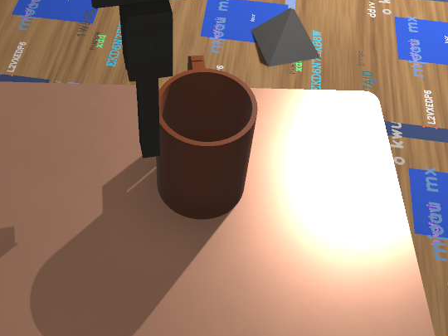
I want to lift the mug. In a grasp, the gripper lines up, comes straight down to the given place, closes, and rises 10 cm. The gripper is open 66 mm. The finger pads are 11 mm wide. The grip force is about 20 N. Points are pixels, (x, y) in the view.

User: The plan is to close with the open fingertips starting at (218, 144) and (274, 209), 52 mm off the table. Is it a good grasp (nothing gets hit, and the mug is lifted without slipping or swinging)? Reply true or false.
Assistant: true
